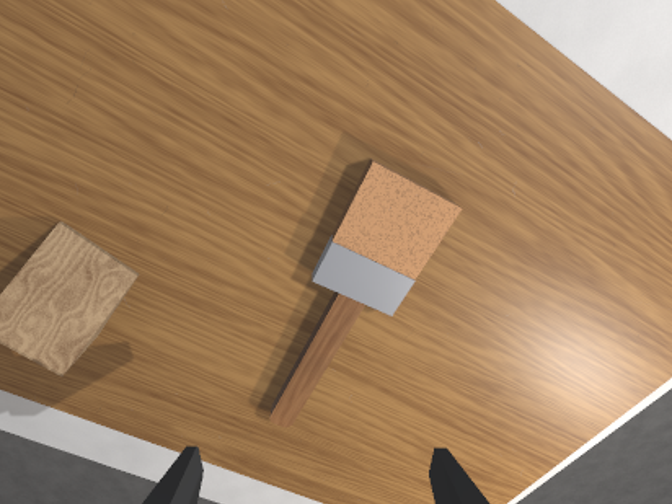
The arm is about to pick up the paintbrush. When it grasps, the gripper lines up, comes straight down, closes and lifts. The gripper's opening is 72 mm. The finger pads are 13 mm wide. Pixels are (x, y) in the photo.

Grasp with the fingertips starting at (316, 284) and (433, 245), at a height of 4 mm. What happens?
A finger hits the paintbrush on the way in.
